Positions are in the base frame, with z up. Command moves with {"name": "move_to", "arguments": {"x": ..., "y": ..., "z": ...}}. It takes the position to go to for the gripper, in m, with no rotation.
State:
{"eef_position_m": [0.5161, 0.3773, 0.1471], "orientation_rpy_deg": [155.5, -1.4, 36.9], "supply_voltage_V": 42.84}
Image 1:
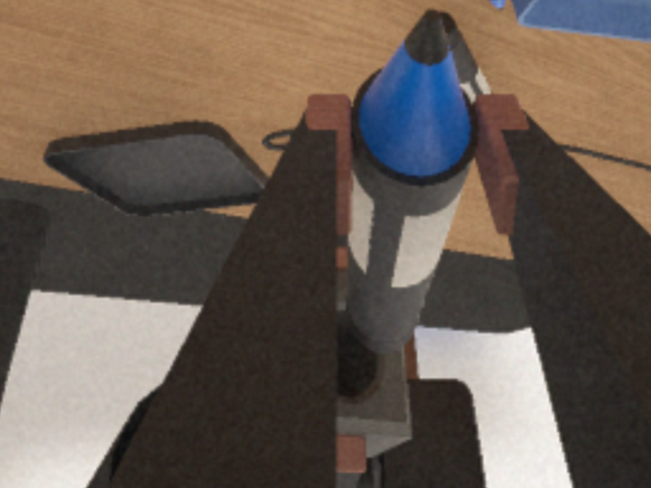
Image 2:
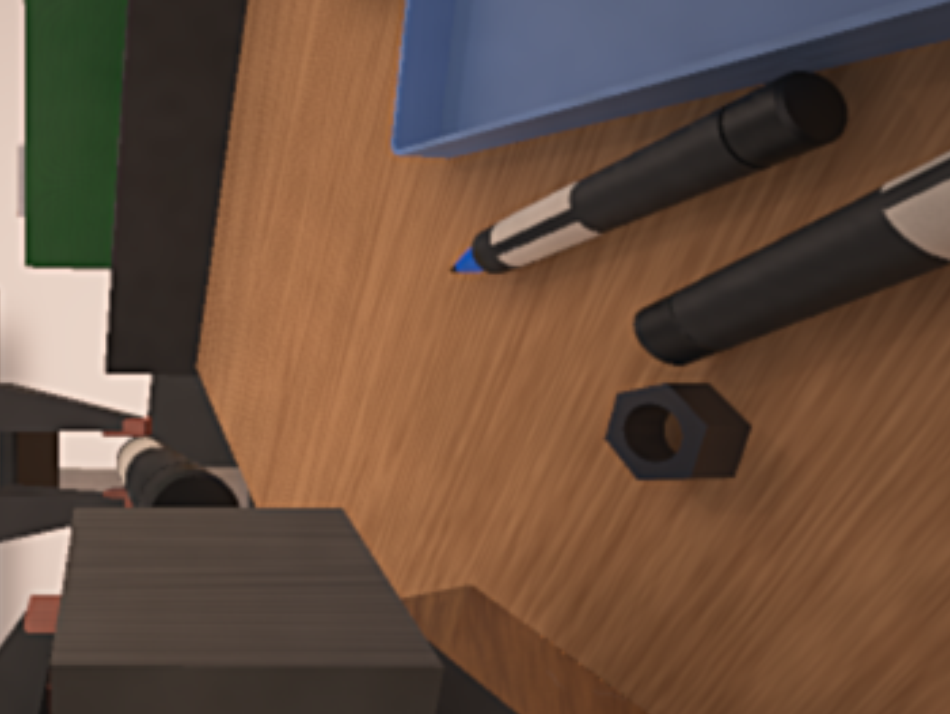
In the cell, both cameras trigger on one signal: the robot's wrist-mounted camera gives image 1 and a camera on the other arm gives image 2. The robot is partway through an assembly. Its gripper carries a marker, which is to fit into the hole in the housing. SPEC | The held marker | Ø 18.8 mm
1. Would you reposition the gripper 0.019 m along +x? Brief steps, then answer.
Now at [0.5161, 0.3773, 0.1471]
Move by [0.0190, 0.0000, 0.0000]
x: 0.5161 + 0.0190 = 0.5351
y: 0.3773 + 0.0000 = 0.3773
z: 0.1471 + 0.0000 = 0.1471
So: {"name": "move_to", "arguments": {"x": 0.5351, "y": 0.3773, "z": 0.1471}}
